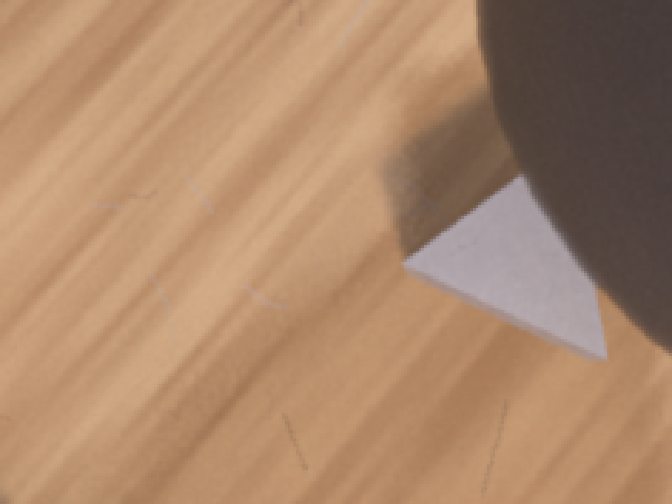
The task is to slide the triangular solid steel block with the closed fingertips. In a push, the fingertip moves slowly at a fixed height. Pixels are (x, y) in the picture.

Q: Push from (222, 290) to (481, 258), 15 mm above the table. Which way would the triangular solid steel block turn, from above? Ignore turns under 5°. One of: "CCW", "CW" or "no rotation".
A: no rotation
